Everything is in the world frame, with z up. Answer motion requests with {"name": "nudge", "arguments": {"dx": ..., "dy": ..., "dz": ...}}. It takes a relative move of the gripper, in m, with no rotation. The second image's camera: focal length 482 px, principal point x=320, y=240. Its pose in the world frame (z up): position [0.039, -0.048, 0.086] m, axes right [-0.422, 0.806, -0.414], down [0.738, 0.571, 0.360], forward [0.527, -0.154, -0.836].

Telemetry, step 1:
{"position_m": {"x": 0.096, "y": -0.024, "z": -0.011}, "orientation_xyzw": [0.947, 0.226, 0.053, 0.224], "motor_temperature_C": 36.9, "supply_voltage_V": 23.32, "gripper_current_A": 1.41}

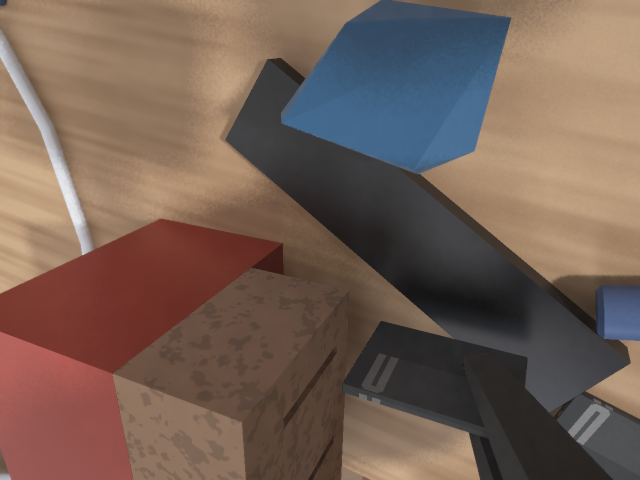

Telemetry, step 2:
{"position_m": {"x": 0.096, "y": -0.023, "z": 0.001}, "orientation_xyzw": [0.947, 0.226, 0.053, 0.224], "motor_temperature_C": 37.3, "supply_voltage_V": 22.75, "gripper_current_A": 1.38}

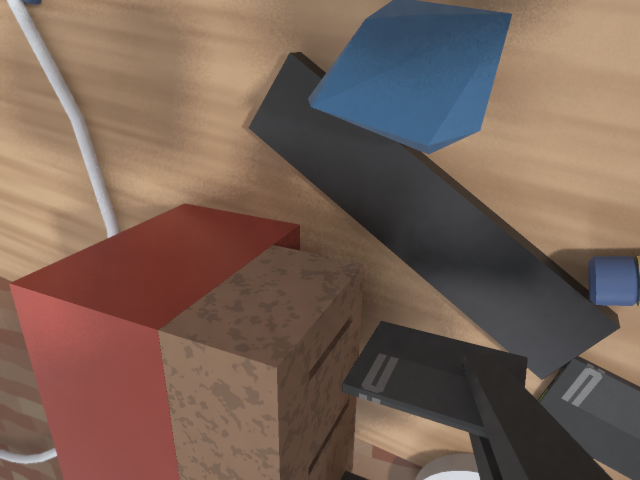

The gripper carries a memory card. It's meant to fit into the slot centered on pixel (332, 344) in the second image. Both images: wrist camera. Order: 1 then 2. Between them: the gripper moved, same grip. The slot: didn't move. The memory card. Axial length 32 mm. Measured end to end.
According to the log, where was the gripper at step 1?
{"x": 0.096, "y": -0.024, "z": -0.011}
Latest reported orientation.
[0.947, 0.226, 0.053, 0.224]
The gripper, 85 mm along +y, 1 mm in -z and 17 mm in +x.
{"name": "nudge", "arguments": {"dx": 0.017, "dy": 0.085, "dz": -0.001}}
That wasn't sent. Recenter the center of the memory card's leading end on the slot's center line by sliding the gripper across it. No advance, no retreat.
{"name": "nudge", "arguments": {"dx": 0.000, "dy": 0.000, "dz": 0.000}}
